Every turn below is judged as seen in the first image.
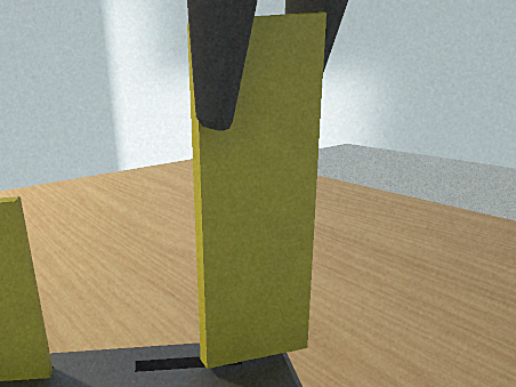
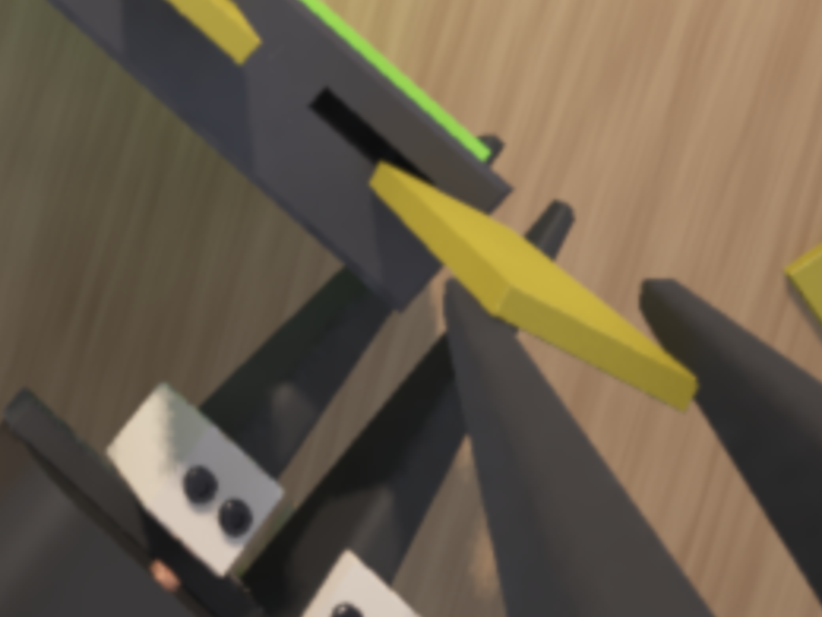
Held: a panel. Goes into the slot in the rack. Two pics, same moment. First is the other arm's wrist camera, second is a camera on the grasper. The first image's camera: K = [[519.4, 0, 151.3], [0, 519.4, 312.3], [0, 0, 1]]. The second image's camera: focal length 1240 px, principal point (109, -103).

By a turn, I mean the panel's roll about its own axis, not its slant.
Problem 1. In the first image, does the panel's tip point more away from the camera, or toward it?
Away

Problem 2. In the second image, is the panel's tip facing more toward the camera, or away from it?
Away

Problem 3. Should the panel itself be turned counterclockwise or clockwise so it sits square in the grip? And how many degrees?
Counterclockwise, 27.2 degrees
